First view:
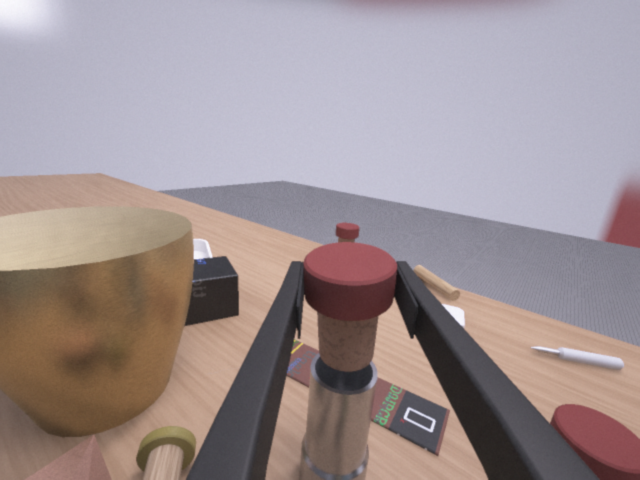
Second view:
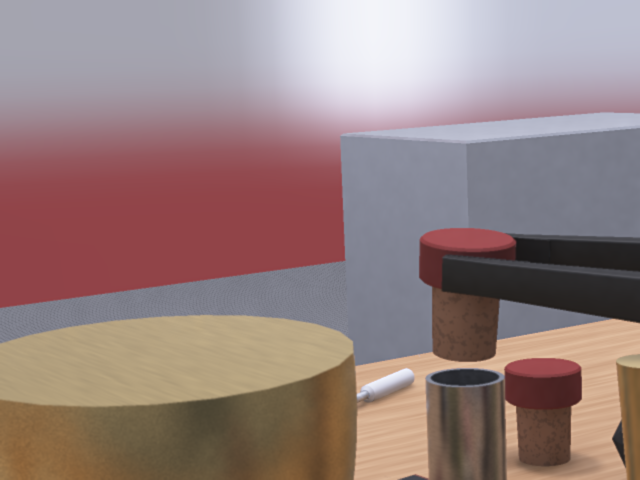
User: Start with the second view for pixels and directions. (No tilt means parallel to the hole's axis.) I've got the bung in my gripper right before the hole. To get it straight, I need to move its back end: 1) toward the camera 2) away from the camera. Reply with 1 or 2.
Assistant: 2

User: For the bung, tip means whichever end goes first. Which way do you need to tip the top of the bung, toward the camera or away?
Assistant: away

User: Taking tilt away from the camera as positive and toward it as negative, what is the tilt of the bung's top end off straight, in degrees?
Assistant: -5.0°

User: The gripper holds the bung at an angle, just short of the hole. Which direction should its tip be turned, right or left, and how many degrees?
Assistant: Right, 3.3 degrees

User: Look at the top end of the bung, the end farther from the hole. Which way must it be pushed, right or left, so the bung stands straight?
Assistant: Left

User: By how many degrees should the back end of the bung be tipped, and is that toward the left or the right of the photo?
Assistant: 3.3°, toward the left.
